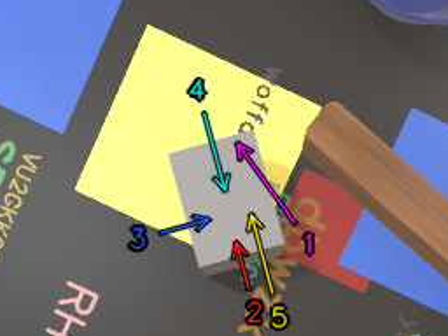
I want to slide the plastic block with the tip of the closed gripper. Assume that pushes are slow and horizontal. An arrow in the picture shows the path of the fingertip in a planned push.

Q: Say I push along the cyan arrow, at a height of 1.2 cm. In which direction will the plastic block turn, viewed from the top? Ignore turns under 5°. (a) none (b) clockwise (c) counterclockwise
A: a
